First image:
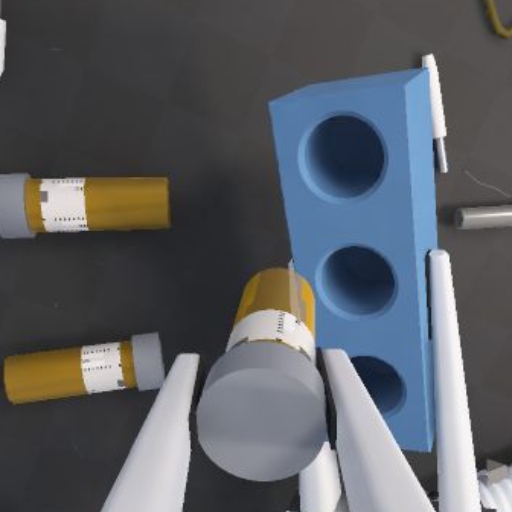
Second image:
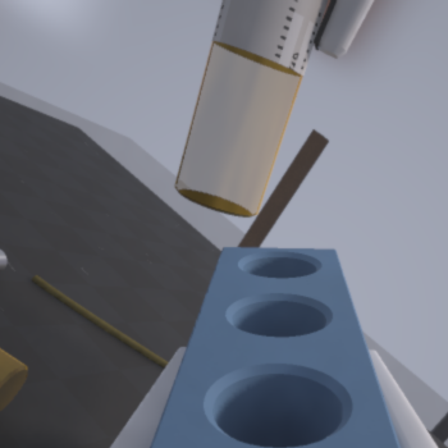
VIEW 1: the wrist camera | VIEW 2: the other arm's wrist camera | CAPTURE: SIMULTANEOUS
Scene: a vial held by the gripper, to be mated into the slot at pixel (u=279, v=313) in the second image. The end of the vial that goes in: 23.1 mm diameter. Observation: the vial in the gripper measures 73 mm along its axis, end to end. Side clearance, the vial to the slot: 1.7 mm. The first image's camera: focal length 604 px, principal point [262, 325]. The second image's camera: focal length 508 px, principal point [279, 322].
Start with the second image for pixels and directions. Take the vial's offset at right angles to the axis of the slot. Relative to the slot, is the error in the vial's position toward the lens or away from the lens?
Away from the lens
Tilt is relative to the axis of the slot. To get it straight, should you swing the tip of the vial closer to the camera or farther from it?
farther
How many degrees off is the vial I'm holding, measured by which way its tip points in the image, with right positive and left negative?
-18°
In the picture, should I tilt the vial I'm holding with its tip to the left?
No
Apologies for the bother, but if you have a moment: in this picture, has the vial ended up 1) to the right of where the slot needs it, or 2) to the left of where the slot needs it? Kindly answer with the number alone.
2
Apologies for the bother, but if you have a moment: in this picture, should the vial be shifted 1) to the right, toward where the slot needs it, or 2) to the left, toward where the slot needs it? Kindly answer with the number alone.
1
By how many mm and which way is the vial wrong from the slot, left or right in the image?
17.0 mm left
